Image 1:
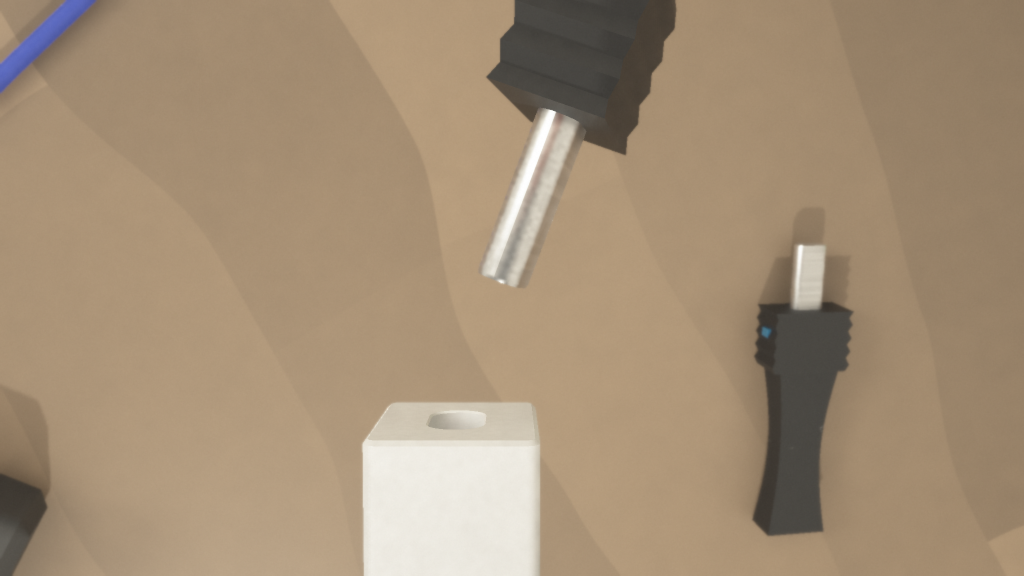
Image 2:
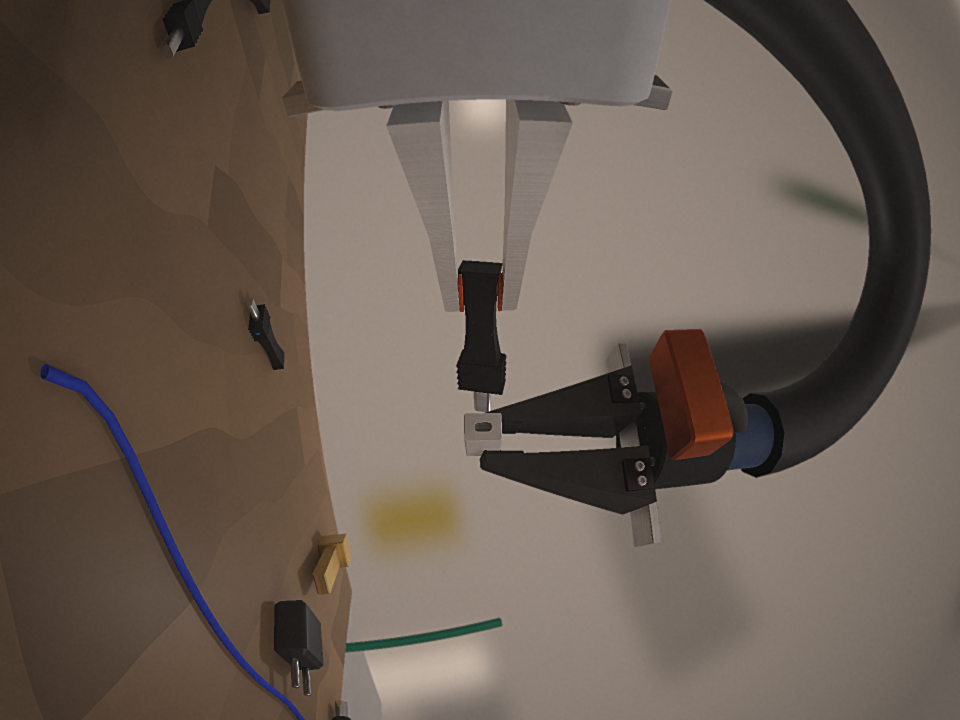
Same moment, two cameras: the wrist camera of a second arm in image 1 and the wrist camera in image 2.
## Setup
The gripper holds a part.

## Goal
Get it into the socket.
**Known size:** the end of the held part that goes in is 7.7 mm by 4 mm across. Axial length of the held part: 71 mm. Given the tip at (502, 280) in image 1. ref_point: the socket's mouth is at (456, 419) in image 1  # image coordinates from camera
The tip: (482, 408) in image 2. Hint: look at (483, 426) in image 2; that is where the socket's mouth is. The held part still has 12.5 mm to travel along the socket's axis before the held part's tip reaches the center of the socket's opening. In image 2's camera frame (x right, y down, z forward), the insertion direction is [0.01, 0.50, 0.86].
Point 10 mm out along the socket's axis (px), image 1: (456, 308)
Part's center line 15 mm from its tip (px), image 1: (562, 122)
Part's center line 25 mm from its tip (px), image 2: (481, 367)
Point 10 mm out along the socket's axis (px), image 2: (483, 419)
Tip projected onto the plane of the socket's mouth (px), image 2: (482, 418)
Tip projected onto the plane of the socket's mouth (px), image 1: (502, 419)

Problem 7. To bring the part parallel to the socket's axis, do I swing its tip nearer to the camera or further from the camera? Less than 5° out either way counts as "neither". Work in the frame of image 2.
Further

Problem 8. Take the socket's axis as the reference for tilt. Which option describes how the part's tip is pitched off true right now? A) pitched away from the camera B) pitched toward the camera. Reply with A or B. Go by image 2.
B

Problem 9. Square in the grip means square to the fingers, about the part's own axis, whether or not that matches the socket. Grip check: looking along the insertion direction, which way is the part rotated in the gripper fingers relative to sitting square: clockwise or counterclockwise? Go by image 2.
Clockwise

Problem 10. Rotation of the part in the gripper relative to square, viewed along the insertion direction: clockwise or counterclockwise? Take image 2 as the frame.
Clockwise

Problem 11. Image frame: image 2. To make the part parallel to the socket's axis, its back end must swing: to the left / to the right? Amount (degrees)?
0°

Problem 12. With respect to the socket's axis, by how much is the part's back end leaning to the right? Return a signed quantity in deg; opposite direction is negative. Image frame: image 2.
0

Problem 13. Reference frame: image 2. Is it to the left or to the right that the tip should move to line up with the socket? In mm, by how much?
0.3 mm right

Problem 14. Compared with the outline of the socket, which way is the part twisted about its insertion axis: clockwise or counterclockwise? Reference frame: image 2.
It's twisted clockwise.

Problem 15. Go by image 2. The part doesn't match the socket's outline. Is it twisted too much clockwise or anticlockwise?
clockwise

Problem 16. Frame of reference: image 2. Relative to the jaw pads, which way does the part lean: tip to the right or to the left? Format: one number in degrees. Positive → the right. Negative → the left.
0

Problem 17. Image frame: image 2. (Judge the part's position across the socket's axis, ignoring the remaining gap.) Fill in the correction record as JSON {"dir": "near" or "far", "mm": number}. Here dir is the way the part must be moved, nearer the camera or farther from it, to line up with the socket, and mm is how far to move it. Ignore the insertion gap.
{"dir": "near", "mm": 4.1}

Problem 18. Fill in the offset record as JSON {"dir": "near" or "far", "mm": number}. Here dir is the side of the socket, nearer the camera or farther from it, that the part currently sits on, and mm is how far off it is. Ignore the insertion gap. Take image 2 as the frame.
{"dir": "far", "mm": 4.1}
